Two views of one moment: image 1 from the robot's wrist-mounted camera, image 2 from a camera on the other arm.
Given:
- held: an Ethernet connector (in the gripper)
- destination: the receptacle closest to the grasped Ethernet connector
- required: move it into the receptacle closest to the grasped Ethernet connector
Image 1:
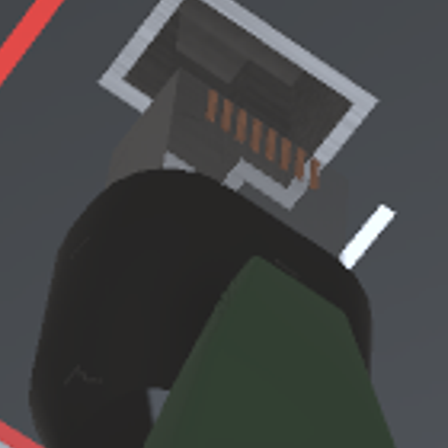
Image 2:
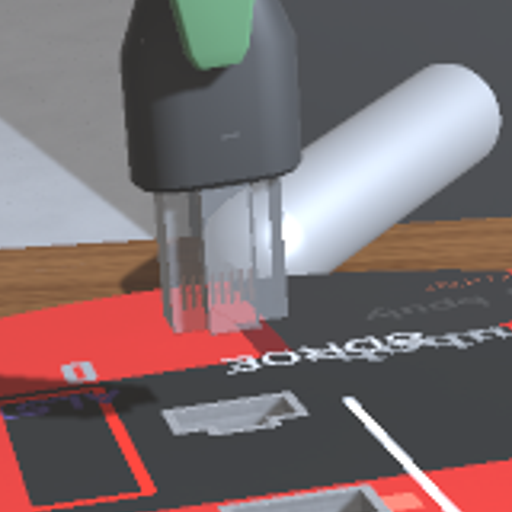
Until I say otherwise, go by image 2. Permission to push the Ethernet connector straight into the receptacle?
Not yet. Swing the Ethernet connector's tail end 3 deg farther from the camera, pivoting on its tip. Then guide it straight in.
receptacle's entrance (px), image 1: (238, 91)
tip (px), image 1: (231, 163)
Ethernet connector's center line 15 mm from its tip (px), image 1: (214, 295)
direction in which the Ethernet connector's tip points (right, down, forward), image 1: [0.04, -0.51, 0.86]
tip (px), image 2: (224, 318)
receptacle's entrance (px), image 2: (233, 412)
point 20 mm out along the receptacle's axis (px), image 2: (218, 224)
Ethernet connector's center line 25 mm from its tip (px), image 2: (208, 74)
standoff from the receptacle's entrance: 0.0102 m
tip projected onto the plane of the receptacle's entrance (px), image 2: (232, 413)
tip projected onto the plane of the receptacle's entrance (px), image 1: (237, 90)
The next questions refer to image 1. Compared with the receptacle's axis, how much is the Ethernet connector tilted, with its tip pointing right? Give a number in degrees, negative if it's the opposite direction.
1
